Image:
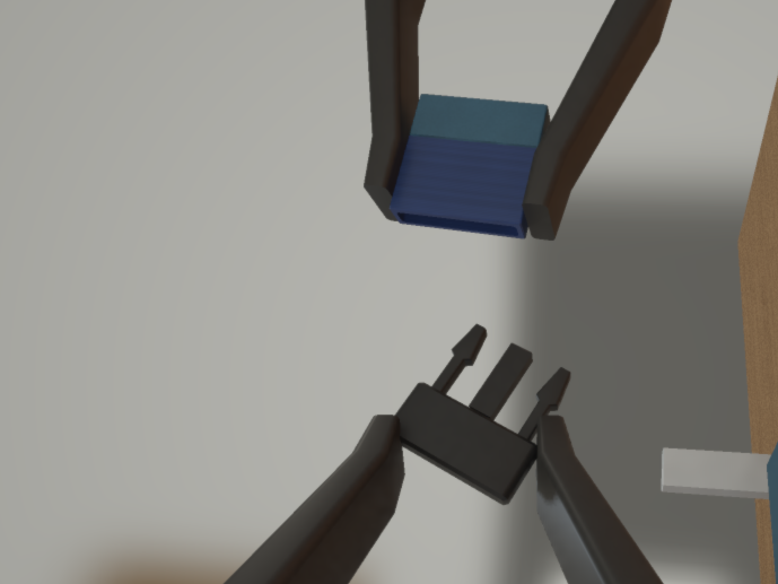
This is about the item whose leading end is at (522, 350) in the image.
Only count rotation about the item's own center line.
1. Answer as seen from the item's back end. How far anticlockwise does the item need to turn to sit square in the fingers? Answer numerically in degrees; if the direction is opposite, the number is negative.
-4
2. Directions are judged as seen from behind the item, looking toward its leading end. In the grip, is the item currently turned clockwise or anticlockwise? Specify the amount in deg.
4° anticlockwise
